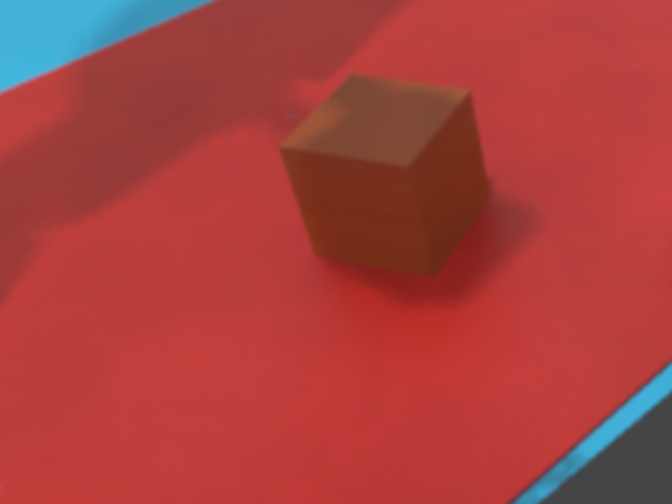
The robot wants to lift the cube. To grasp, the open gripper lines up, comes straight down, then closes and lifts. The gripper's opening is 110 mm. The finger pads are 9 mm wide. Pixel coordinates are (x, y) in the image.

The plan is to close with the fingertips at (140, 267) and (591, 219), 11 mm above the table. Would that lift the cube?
No.
